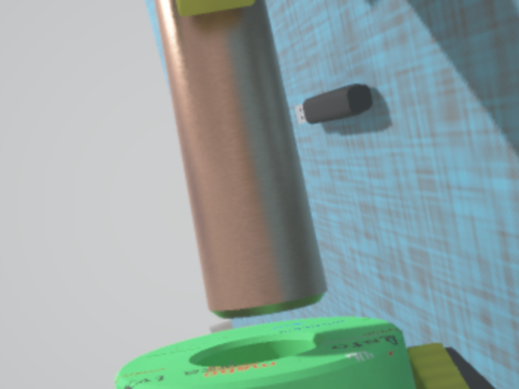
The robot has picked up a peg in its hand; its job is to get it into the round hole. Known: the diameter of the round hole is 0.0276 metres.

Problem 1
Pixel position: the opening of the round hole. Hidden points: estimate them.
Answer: (256, 347)
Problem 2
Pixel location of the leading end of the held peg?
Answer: (268, 308)
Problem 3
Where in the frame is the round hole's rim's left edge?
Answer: (195, 357)
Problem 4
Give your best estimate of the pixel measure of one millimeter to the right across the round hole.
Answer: 4.5
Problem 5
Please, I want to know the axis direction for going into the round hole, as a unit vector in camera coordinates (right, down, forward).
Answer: [0.17, 0.97, -0.15]
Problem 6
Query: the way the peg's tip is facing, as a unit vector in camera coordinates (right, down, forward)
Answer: [0.17, 0.97, -0.15]
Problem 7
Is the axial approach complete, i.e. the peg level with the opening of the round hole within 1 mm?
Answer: No
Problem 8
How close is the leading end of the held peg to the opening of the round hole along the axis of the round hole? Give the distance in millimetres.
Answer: 8 mm
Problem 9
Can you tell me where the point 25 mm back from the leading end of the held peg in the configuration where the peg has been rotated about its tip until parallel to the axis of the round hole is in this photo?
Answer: (246, 195)
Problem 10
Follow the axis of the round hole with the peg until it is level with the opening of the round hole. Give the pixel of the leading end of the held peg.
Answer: (276, 347)
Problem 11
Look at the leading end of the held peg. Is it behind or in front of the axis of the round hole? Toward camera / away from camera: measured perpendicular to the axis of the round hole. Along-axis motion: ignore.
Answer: In front
